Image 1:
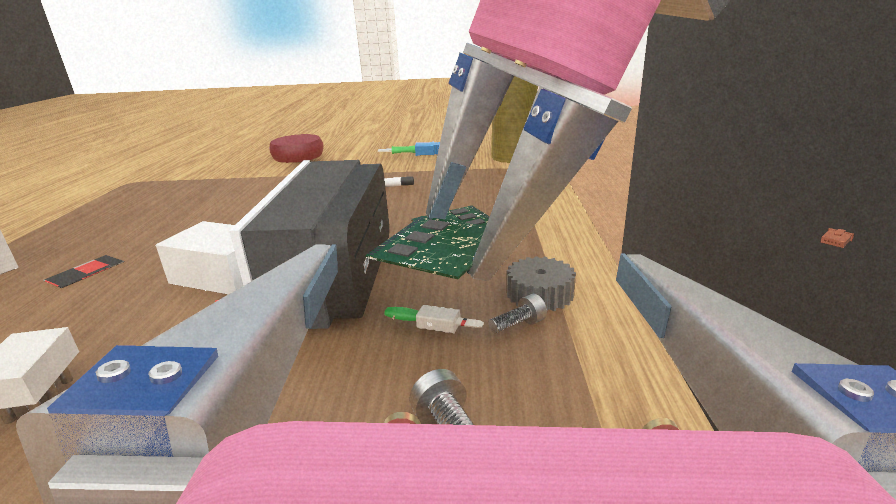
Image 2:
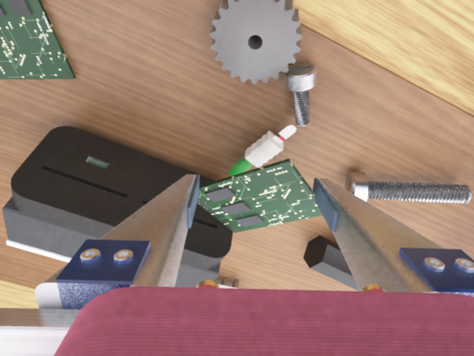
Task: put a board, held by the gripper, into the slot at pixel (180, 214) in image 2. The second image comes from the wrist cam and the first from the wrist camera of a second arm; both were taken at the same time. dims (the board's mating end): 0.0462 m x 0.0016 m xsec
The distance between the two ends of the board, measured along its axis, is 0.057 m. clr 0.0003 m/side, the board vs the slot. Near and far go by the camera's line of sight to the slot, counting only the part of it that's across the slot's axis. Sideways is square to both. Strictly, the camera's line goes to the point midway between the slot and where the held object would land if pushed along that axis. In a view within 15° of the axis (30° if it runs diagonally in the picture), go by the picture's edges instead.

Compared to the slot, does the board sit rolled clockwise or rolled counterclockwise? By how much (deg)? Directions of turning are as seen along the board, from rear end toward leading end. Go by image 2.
5° counterclockwise
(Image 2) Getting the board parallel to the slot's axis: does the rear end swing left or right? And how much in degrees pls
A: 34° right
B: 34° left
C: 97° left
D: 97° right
B
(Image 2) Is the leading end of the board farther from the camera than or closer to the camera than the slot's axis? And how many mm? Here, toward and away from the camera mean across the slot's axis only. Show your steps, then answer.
Image 2: leading end at (211, 213), slot at (180, 214)
Image 1: leading end at (394, 235), slot at (363, 238)
Let g be the gap along the axis, d the offset away from image 2's camera, and s the offset to the right in image 2
s ≈ 14.6 mm
In image 2 it looks 8.4 mm out along the axis: 0.59 g + 0.81 d - 0.05 s = 8.4
In image 1 it looks 16.9 mm out along the axis: 0.98 g + 0.04 d - 0.21 s = 16.9
Solving: g = 20.5 mm, d = -3.7 mm
So: 3.7 mm closer
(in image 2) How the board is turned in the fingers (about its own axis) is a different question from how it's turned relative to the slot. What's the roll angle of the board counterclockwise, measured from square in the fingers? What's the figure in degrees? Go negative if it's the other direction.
-9
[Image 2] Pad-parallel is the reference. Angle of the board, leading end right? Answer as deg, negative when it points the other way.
-55
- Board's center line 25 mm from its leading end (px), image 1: (431, 242)
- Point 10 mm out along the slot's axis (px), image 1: (380, 237)
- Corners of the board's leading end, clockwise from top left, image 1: (365, 254), (420, 216), (420, 218), (366, 257)
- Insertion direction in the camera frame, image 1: [-1.00, 0.03, 0.05]
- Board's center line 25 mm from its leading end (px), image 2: (250, 203)
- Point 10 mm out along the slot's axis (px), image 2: (185, 205)
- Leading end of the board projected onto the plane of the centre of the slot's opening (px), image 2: (199, 231)
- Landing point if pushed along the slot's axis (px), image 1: (356, 236)
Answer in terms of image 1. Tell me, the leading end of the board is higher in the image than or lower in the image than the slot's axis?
Higher
